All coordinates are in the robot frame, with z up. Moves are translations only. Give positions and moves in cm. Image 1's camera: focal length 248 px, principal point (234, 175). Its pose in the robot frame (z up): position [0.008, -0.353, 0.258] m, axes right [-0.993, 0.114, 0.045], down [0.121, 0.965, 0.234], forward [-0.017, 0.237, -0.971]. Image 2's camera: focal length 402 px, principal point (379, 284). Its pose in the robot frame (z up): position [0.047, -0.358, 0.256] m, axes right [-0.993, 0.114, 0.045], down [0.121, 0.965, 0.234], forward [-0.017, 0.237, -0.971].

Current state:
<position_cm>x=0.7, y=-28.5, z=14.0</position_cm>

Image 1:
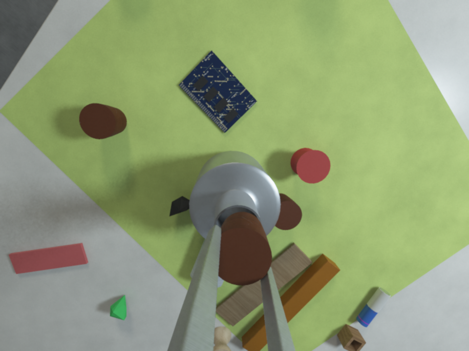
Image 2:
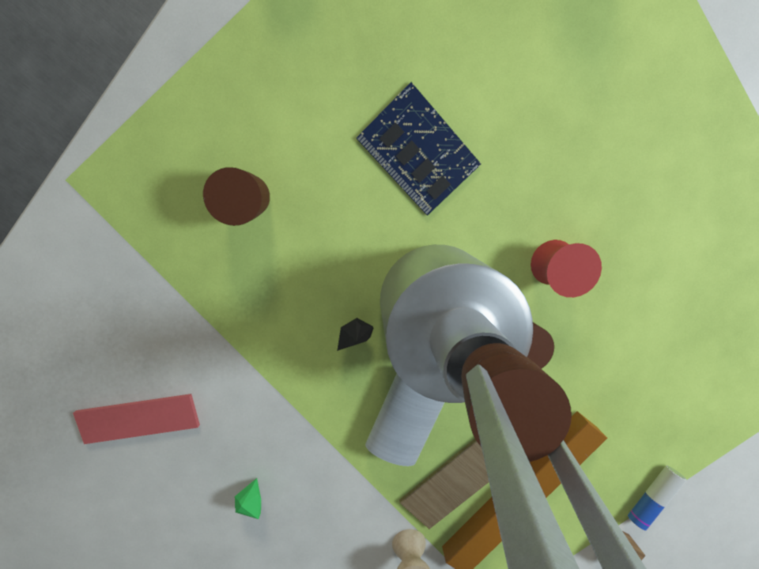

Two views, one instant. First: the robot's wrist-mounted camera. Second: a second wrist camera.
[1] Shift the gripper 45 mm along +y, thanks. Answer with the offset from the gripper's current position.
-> x=0.0, y=4.5, z=0.0
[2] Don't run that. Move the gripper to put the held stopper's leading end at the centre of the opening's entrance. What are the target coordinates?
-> x=0.9, y=-28.3, z=13.0
